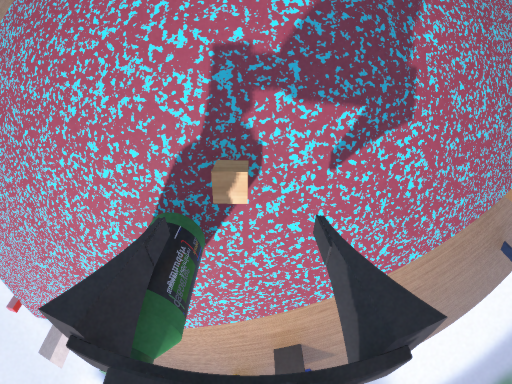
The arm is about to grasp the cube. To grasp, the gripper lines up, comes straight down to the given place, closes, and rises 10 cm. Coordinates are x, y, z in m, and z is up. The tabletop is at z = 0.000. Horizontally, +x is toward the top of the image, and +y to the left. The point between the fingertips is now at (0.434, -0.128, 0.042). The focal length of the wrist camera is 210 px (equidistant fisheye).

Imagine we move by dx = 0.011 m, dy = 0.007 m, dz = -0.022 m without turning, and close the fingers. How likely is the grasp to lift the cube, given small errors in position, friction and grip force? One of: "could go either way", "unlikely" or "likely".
likely

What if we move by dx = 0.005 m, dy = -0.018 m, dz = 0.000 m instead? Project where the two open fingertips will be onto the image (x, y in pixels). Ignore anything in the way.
(192, 220) and (341, 216)
